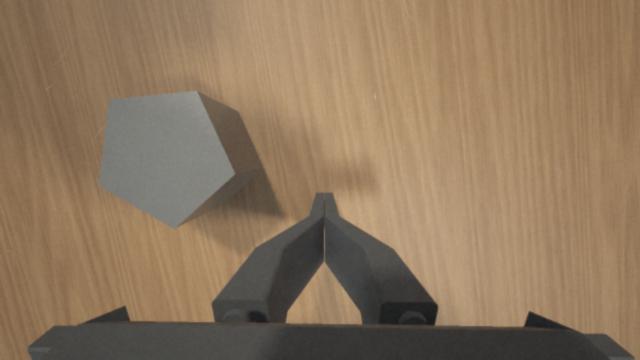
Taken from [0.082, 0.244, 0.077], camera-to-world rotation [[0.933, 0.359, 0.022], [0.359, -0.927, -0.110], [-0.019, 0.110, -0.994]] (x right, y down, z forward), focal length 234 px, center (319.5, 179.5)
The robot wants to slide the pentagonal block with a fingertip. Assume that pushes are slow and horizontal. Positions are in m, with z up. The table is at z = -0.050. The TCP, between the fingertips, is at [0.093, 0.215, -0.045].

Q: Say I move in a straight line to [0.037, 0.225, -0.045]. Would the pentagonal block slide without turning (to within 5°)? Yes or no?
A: No
